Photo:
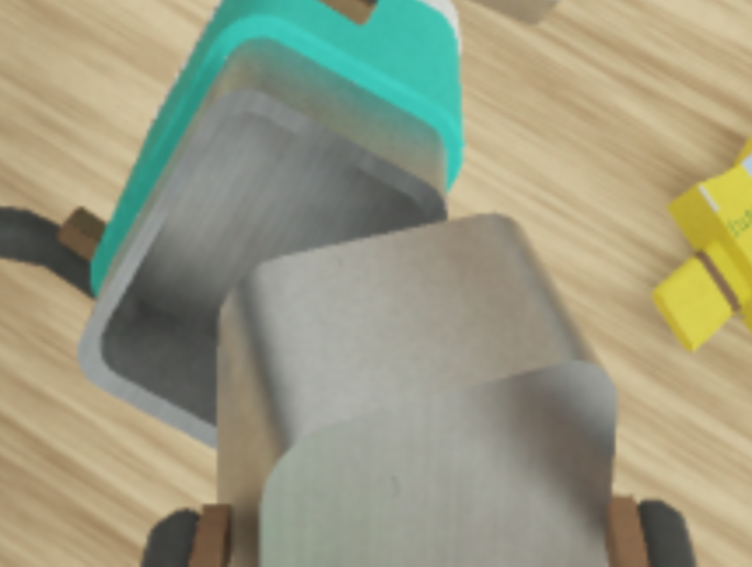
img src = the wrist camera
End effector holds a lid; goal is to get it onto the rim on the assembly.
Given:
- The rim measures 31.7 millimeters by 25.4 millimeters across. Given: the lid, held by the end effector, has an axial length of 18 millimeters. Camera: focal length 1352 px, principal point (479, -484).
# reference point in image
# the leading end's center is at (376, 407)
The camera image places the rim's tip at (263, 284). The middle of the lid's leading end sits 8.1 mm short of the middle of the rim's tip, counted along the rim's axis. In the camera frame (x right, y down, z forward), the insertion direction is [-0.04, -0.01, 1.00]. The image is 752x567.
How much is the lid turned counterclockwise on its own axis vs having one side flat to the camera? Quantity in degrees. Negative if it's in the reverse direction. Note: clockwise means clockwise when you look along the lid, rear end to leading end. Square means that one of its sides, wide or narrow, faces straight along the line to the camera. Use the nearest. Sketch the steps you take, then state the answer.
Across its leading end, its midline runs from (216, 449) to (523, 368)
Square to the camera, that would run from (224, 491) to (519, 328)
So it's rolled about 18° clockwise
Answer: -18
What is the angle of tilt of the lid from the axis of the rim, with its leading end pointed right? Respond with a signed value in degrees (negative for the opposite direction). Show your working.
Leading end at (376, 407)
10 mm back along its center line: (410, 501)
If it were straight, that would be at (372, 488)
The difference has a component of 40.5 px right
At about 12.17 px/mm, that's 40.5 / 12.17 = 3.3 mm
Its rear end leans asin(3.3 / 10) = 19° that way, so its leading end points left
Answer: -19
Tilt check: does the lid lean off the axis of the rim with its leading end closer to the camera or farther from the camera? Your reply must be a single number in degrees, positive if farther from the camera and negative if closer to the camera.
-7
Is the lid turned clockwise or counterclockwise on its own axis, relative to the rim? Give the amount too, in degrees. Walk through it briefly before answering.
Across its leading end, its midline runs from (216, 449) to (523, 368)
Matched to the rim, that would run from (238, 373) to (502, 438)
So it's rolled about 29° counterclockwise
Answer: Counterclockwise, 29°
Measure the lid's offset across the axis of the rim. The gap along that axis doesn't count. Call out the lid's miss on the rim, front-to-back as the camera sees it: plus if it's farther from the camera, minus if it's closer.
+5.1 mm
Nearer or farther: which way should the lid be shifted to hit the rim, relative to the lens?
Nearer
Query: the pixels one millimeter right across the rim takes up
10.6
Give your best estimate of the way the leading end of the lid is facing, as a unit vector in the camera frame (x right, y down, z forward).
[-0.35, -0.17, 0.92]
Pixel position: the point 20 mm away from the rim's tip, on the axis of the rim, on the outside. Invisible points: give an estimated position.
(233, 428)
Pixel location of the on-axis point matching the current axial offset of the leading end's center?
(252, 336)
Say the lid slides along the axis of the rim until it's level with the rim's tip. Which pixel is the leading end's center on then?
(379, 350)
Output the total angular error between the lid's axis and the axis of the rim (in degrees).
21°
